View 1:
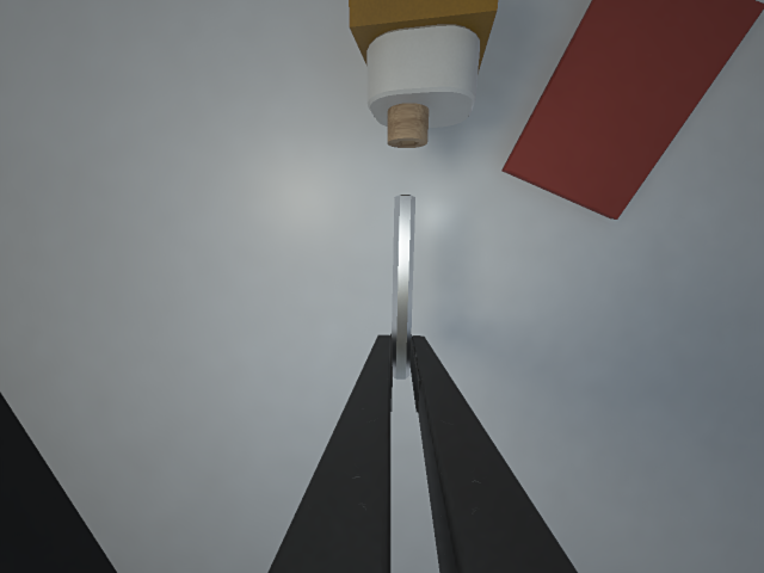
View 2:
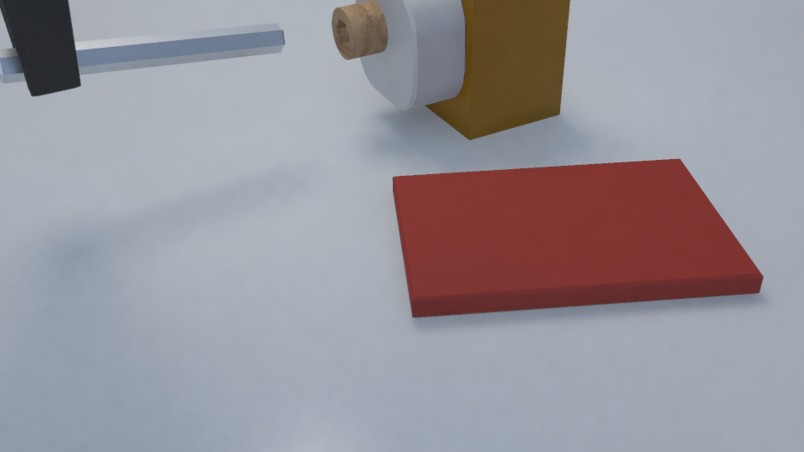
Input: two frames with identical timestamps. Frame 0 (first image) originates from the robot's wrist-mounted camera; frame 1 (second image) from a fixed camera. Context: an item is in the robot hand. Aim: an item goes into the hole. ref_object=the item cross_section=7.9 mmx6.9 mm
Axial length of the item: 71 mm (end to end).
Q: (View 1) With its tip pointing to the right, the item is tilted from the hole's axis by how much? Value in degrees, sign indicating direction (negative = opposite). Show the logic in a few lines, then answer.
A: Tip at (405, 196)
50 mm back along its center line: (401, 325)
If it were straight, that would be at (401, 321)
The difference has a component of 0.5 px to the right
At about 2.44 px/mm, that's 0.5 / 2.44 = 0.2 mm
Its tail end leans asin(0.2 / 50) = 0° that way
So: 0

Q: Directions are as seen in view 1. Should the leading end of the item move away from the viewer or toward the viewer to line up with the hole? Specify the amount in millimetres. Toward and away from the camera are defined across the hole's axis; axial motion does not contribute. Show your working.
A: View 1: tip at (405, 196), hole at (407, 143)
View 2: tip at (280, 37), hole at (342, 33)
Let g be the gap along the axis, d the offset away from view 1's camera, and s the offset to the right in view 1
s ≈ -0.2 mm
In view 1 it looks 17.5 mm out along the axis: 0.97 g + 0.23 d = 17.5
In view 2 it looks -2.6 mm across the axis (down is positive): 0.87 d + 0.49 s = -2.6
Solving: g = 18.7 mm, d = -2.9 mm
So: 2.9 mm away

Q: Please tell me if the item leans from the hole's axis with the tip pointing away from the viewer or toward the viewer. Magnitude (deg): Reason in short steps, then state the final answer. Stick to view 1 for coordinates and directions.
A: If it were straight, the item would be seen about 86° from end-on
It's seen about 80° from end-on
Its tail end leans 86 - 80 = 6° toward the viewer, so its tip points away from the viewer
So: 6 deg away

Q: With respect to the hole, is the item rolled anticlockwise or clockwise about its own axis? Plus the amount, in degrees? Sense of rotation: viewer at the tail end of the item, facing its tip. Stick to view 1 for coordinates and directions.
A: 9 deg clockwise
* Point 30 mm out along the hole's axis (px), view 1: (404, 226)
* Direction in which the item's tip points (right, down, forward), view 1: [0.02, -0.99, -0.14]
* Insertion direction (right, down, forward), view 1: [0.01, -0.97, -0.25]
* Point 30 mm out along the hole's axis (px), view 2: (241, 55)
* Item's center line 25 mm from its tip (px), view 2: (190, 47)
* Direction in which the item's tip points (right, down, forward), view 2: [0.87, -0.19, 0.45]
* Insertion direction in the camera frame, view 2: [0.88, -0.28, 0.38]
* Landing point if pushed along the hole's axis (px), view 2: (342, 24)
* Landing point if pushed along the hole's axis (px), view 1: (406, 141)

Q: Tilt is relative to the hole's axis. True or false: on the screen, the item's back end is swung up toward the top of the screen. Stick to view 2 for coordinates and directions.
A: True

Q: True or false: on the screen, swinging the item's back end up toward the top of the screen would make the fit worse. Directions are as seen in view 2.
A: True

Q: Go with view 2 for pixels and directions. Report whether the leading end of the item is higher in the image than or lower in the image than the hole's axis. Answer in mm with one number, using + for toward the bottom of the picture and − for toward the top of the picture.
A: -2.6

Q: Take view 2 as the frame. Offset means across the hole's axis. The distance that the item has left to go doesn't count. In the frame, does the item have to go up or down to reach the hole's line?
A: It has to go down in the frame.
